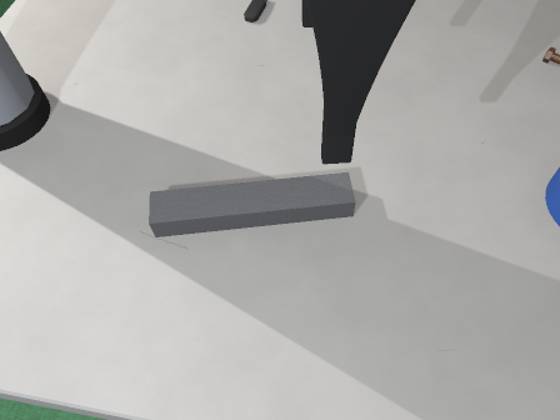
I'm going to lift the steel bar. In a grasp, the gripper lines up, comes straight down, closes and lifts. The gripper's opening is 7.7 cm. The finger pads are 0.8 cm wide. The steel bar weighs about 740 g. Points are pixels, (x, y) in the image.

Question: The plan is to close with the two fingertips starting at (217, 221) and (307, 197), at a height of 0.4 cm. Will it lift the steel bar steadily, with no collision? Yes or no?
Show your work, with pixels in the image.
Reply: Way in: a finger hits the steel bar at (209, 217).
Answer: No
